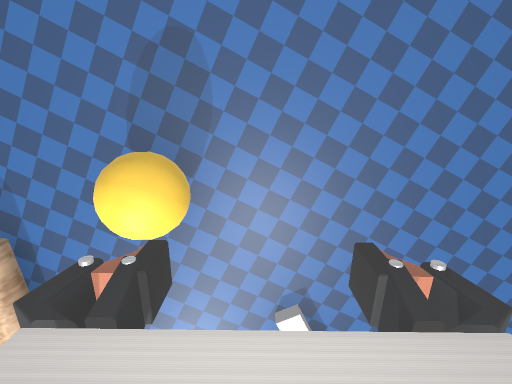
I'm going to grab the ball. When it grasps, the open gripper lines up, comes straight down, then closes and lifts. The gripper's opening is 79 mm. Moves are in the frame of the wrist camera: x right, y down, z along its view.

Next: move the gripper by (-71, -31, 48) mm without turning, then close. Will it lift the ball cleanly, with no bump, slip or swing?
Yes.
